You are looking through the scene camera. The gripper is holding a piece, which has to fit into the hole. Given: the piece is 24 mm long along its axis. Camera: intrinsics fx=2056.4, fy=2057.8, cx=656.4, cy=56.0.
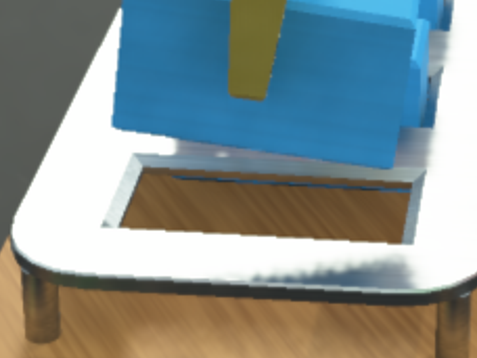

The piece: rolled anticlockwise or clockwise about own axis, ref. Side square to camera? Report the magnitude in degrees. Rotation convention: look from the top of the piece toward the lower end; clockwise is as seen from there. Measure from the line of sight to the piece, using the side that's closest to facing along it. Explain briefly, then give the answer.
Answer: Across its lower end, its midline runs from (127, 105) to (388, 144)
Square to the camera, that would run from (126, 108) to (389, 140)
So it's rolled about 3° clockwise
Final answer: clockwise, 3°
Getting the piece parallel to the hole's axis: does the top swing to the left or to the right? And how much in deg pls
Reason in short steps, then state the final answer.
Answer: Lower end at (259, 124)
10 mm back along its center line: (267, 64)
If it were straight, that would be at (258, 63)
The difference has a component of 8.6 px to the right
At about 7.1 px/mm, that's 8.6 / 7.1 = 1.2 mm
Its top leans asin(1.2 / 10) = 7° that way, so its lower end points to the left
Final answer: left, 7°
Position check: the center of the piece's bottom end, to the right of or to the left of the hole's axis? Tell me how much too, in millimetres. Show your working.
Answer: Lower end at (259, 124), hole at (269, 197)
Gap along the axis ≈ 12.2 mm
Pushed straight in, it lands at (260, 197)
Its miss has a component of 9.0 px to the left
Scale that way ≈ 6.87 px/mm
Offset = 9.0 / 6.87 = 1.3 mm
Final answer: left, 1.3 mm
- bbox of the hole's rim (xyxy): [116, 159, 412, 237]
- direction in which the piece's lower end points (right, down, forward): [-0.20, 0.88, 0.43]
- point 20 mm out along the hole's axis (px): (268, 77)
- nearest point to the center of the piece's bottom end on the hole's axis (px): (268, 125)
